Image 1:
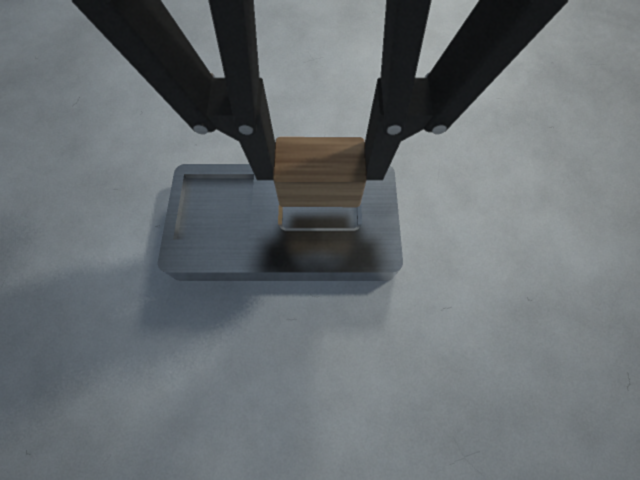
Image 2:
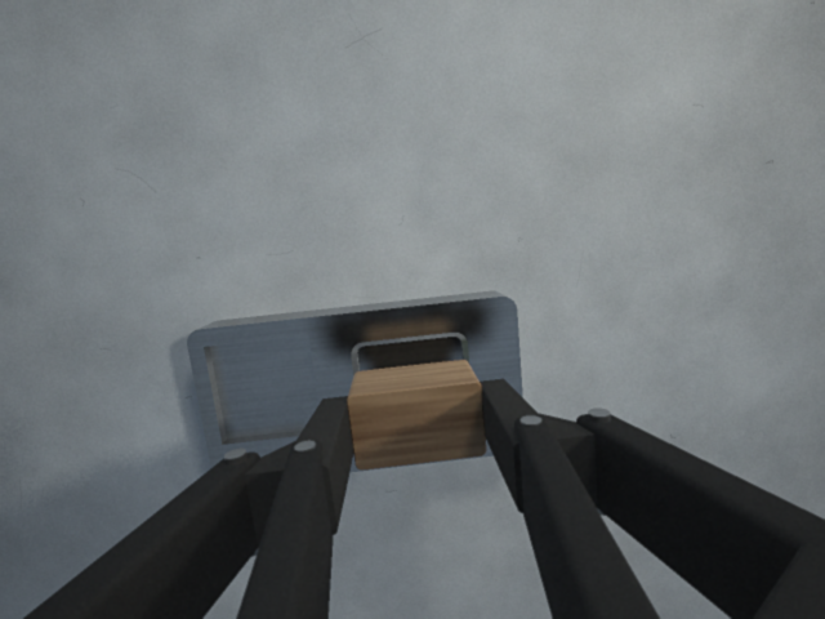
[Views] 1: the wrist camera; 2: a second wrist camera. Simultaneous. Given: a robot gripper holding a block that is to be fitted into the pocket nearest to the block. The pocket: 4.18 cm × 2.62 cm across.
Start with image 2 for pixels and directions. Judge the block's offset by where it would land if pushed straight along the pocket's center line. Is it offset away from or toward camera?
Away
